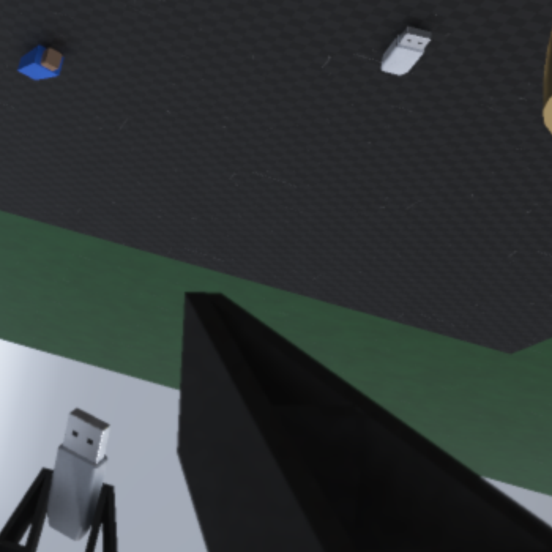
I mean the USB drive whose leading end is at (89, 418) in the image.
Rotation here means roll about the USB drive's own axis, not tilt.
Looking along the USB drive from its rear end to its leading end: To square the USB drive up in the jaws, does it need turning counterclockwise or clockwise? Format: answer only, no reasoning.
clockwise

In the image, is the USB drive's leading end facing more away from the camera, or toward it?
toward

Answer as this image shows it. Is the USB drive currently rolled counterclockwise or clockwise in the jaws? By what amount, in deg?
23° clockwise

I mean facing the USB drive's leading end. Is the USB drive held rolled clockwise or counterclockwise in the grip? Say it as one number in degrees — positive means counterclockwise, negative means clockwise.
-23
